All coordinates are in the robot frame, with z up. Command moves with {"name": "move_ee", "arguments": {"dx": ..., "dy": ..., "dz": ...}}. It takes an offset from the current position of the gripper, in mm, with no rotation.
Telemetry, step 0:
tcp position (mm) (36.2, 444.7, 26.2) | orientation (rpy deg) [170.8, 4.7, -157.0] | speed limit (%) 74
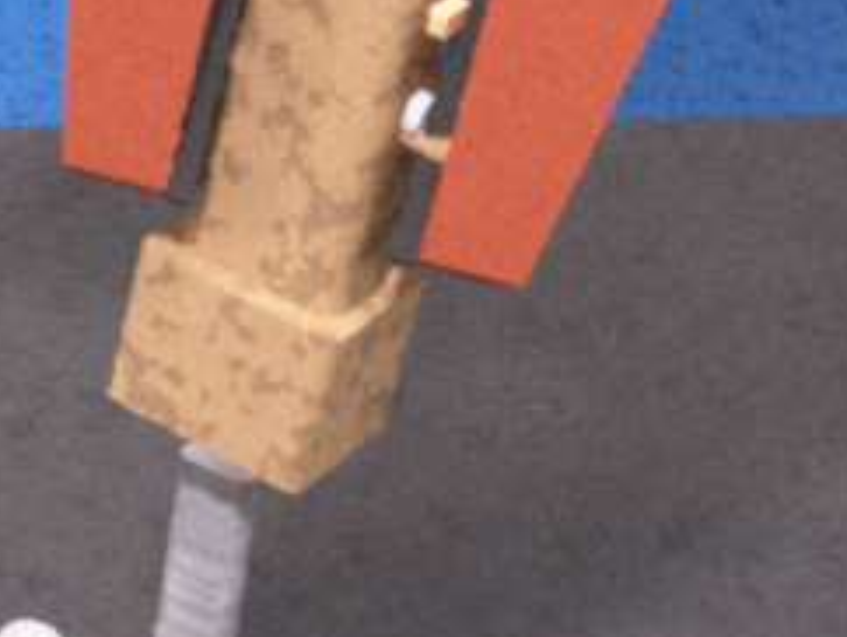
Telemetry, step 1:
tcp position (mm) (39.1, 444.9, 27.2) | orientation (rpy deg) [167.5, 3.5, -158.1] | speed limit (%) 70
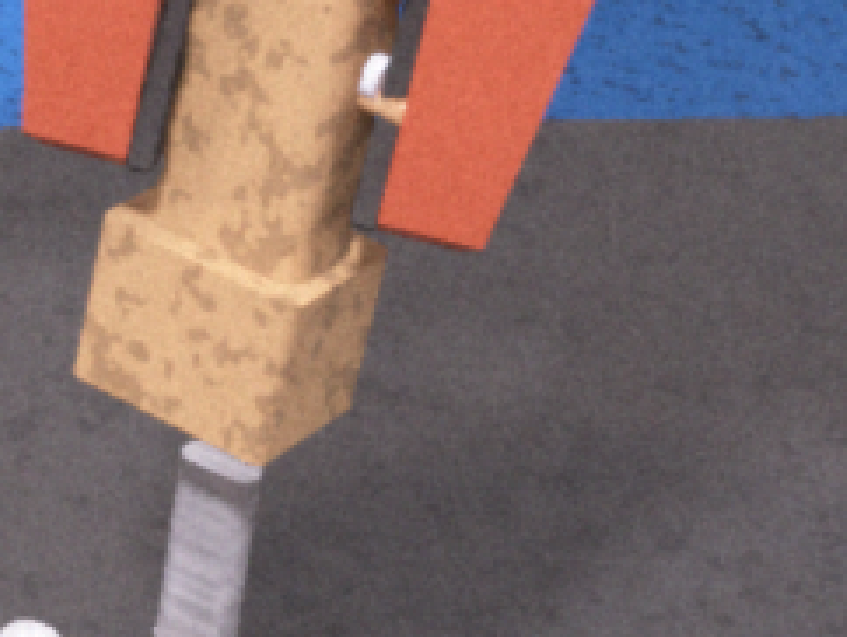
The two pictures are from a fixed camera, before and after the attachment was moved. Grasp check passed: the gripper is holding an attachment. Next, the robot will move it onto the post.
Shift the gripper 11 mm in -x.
{"name": "move_ee", "arguments": {"dx": -11.0, "dy": 0.0, "dz": 0.0}}

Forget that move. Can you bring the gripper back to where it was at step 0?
{"name": "move_ee", "arguments": {"dx": -2.9, "dy": -0.2, "dz": -1.0}}
